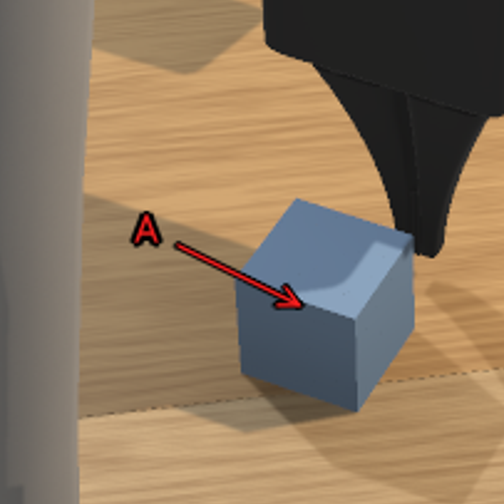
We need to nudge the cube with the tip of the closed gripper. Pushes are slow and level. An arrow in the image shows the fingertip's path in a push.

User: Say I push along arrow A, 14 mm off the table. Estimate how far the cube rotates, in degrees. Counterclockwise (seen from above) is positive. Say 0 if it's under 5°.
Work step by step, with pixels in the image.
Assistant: The push goes from (177, 245) to (299, 304).
In the image, it goes mostly right.
The center of mass is at (326, 304). Projected to the push's height, it's at (327, 318).
The push's line passes through the center of mass.
Pushing right, through the center of mass, slides it with almost no turn.
Answer: 0
